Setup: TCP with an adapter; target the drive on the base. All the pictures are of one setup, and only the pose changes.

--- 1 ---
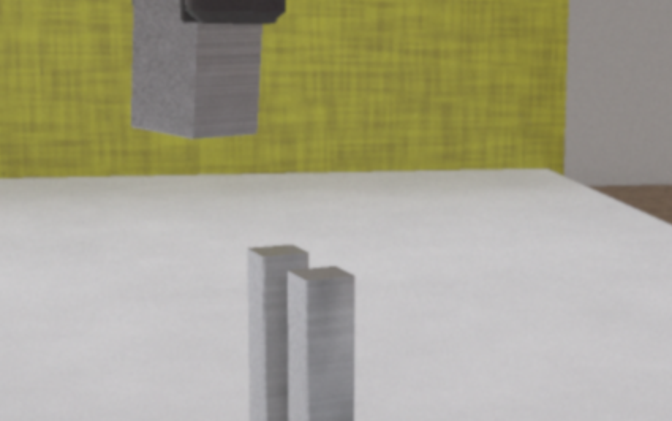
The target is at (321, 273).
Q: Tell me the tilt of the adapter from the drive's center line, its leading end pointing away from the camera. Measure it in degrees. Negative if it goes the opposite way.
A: 7.6

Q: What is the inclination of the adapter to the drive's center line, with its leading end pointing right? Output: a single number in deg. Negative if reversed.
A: -3.3
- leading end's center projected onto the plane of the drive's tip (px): (199, 285)
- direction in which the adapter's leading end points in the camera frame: [-0.12, 0.95, 0.27]
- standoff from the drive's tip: 28.0 mm

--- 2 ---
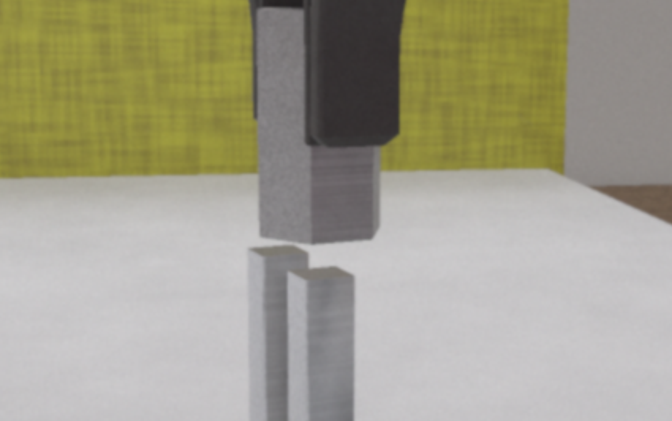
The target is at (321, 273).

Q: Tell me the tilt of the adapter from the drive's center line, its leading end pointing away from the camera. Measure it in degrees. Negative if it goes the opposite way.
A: 0.0

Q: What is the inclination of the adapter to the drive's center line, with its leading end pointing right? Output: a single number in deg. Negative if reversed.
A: 0.0
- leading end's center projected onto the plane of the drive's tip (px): (321, 273)
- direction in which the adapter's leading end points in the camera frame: [-0.03, 0.99, 0.16]
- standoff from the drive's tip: 7.3 mm

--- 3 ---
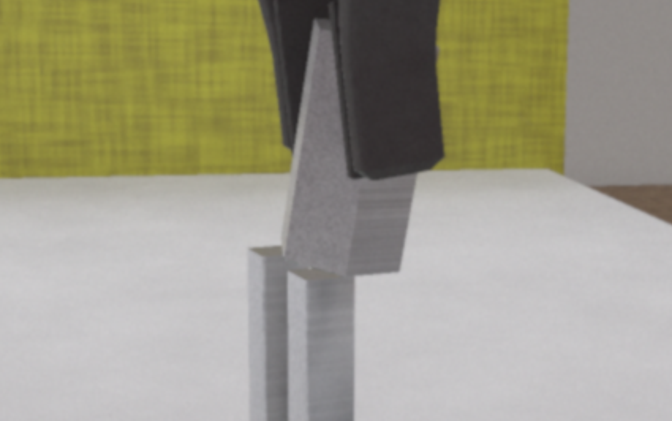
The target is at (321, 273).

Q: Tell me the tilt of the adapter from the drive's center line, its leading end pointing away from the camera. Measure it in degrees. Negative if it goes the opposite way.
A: 6.0

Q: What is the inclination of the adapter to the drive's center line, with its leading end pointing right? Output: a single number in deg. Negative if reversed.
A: -8.8
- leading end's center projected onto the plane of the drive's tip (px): (339, 282)
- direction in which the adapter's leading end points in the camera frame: [-0.20, 0.95, 0.23]
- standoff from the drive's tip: 4.6 mm

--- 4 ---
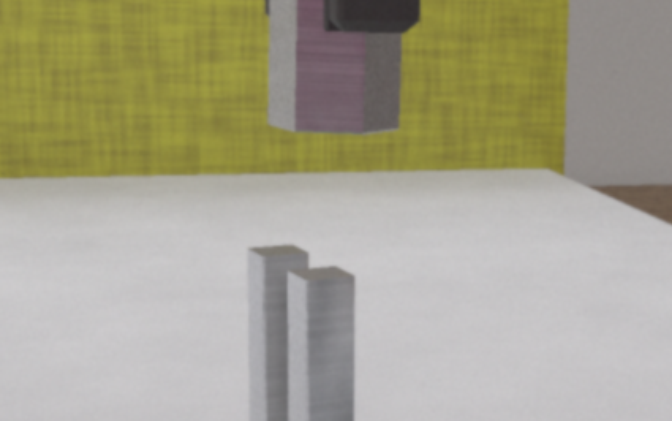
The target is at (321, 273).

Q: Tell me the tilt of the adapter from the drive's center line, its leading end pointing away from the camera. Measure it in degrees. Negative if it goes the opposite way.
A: -0.1

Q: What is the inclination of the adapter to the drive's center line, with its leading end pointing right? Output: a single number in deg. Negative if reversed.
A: -1.3
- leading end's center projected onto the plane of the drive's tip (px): (334, 273)
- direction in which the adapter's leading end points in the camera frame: [-0.05, 0.99, 0.16]
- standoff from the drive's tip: 26.5 mm

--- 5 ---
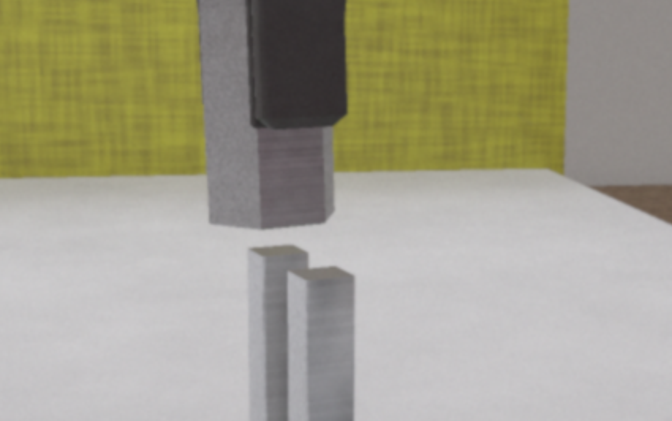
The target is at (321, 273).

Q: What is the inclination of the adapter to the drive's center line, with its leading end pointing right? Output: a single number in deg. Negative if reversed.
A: 1.6
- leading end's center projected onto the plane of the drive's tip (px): (274, 276)
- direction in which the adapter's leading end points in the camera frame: [0.00, 0.99, 0.16]
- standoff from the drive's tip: 10.5 mm

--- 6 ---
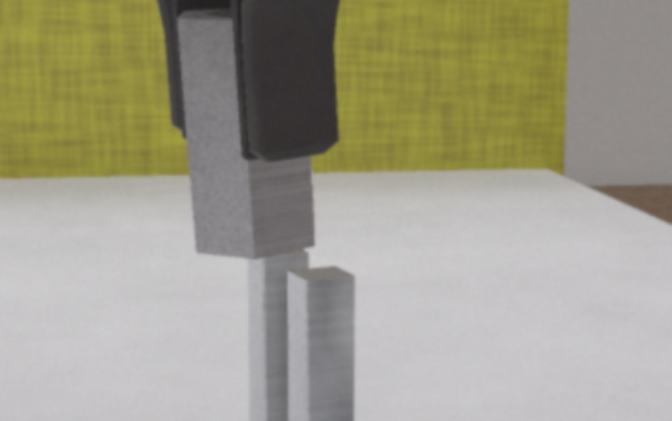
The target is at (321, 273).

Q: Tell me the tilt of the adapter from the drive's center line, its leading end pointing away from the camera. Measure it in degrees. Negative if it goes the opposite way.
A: 4.4

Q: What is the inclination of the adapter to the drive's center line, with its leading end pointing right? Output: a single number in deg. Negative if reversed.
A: 2.9
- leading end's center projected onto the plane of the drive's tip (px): (257, 279)
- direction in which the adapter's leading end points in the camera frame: [0.00, 0.97, 0.25]
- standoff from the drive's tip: 6.7 mm

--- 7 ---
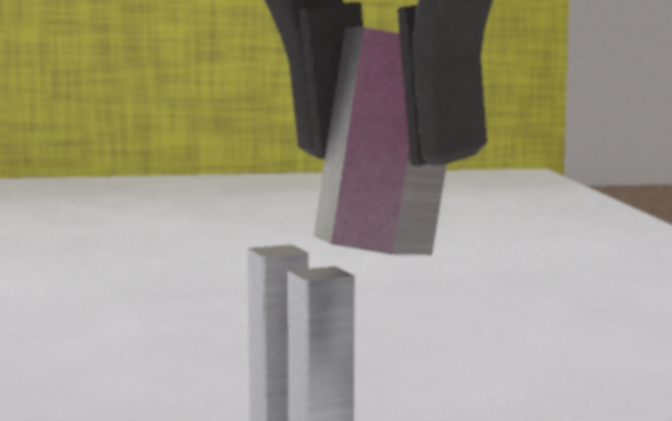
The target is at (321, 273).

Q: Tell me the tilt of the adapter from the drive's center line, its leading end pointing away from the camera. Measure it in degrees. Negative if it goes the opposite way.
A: -5.3

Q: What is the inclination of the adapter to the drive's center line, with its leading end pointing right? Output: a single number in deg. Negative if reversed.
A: -8.6
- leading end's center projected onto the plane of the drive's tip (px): (372, 262)
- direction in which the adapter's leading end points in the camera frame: [-0.16, 0.99, 0.05]
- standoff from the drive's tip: 3.0 mm

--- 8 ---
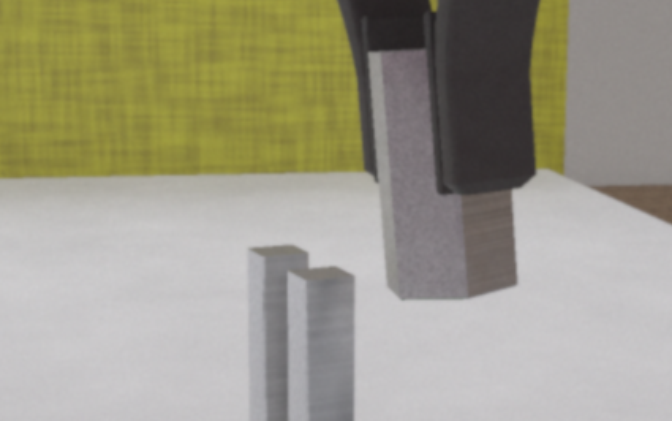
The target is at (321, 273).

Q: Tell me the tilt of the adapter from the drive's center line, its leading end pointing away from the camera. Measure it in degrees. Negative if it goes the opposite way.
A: -2.2

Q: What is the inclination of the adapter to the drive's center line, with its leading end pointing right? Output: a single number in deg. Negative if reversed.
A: 4.7
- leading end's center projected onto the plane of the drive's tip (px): (451, 299)
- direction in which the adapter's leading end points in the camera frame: [0.06, 0.99, 0.14]
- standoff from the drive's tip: 2.1 mm
